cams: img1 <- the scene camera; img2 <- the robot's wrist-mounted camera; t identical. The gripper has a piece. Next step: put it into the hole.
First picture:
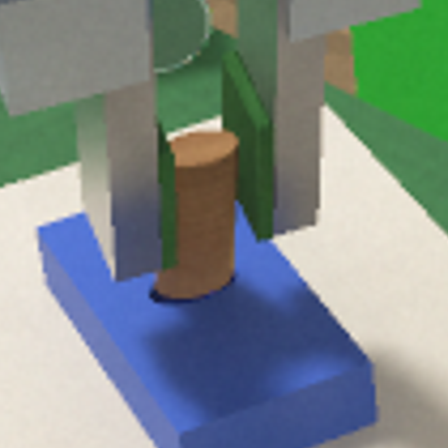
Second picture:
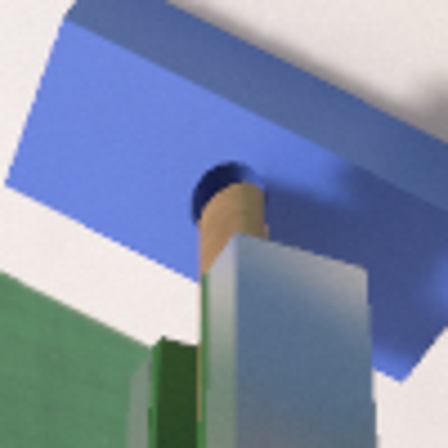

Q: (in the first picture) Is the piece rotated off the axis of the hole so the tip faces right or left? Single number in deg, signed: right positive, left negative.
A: -6
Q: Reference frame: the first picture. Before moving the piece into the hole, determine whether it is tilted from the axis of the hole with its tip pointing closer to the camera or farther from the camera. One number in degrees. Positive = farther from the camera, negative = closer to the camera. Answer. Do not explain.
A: 18
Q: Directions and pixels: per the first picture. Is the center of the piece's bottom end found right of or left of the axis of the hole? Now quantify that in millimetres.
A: 0.3 mm right
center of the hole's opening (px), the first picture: (192, 283)
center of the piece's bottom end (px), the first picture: (194, 280)
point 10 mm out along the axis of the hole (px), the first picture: (183, 221)
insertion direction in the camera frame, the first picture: [0.04, 0.82, 0.58]
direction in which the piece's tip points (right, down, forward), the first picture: [-0.12, 0.62, 0.77]
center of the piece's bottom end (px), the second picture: (231, 212)
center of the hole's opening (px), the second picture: (227, 203)
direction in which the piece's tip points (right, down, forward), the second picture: [-0.01, -0.71, 0.71]
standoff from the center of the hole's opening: 1.0 mm
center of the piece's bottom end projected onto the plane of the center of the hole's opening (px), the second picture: (234, 206)
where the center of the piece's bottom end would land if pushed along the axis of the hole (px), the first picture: (195, 286)
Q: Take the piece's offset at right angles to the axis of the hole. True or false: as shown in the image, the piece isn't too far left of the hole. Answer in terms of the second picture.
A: True
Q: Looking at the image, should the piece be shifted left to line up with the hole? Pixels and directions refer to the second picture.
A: Yes
